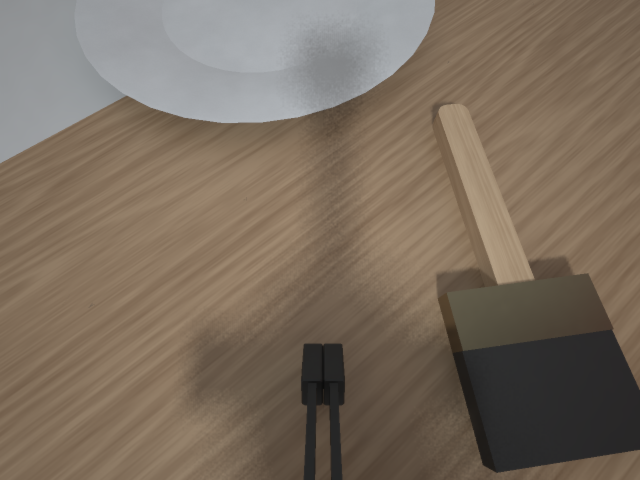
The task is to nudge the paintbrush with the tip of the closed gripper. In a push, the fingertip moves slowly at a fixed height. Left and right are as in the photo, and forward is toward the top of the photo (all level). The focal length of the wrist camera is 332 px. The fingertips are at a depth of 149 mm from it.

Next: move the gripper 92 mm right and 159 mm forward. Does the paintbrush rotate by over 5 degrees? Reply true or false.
true

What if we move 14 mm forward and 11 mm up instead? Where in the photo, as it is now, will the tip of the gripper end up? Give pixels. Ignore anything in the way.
(322, 319)

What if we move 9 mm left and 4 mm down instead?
(302, 355)

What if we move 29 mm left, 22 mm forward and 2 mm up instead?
(260, 306)

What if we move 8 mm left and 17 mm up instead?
(302, 352)
